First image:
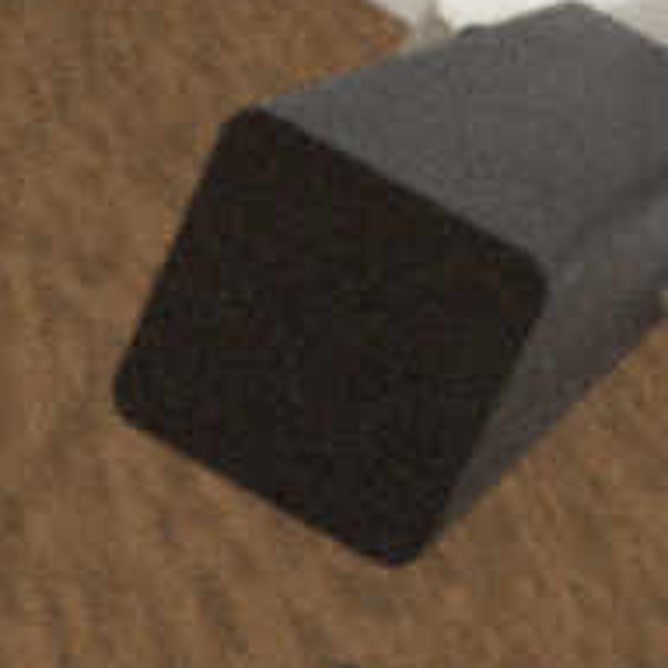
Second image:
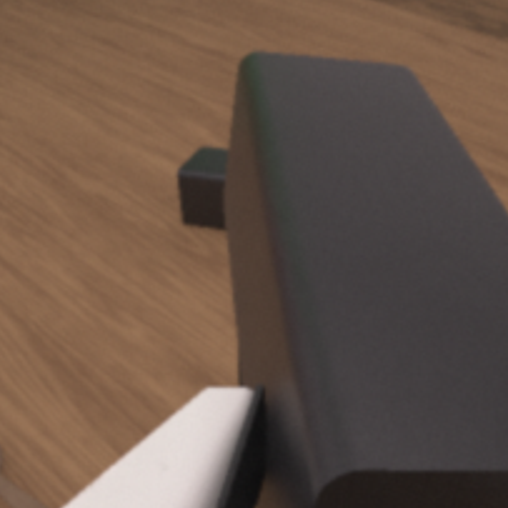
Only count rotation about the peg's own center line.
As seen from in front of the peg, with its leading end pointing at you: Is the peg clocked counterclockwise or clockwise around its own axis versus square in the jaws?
Counterclockwise
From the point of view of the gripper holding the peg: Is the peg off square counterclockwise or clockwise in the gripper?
Clockwise
